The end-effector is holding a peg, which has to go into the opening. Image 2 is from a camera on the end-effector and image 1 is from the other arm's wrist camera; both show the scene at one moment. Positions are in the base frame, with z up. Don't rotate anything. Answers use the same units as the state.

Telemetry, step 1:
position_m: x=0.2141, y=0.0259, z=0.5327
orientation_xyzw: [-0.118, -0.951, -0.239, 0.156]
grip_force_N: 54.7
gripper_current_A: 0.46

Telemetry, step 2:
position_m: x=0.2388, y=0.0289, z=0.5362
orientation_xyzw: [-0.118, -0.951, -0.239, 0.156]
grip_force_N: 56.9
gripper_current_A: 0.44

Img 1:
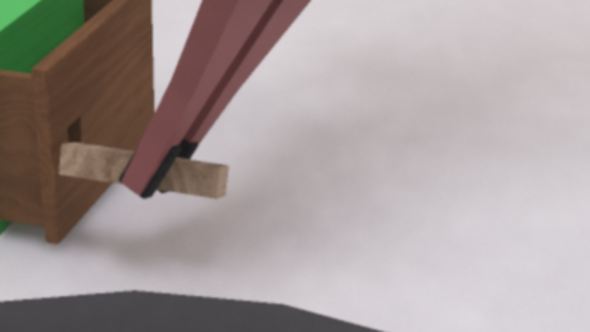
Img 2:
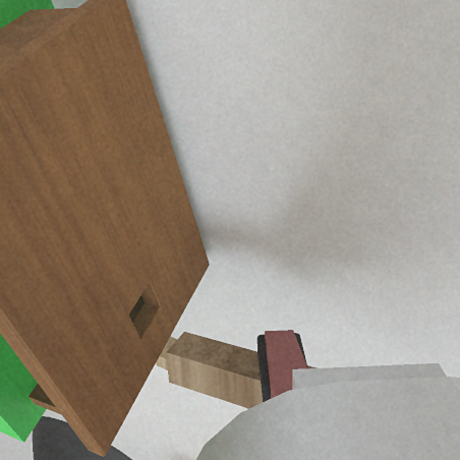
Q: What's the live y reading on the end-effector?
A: 0.0289 m
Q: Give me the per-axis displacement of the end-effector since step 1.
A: x=0.0247, y=0.0030, z=0.0035
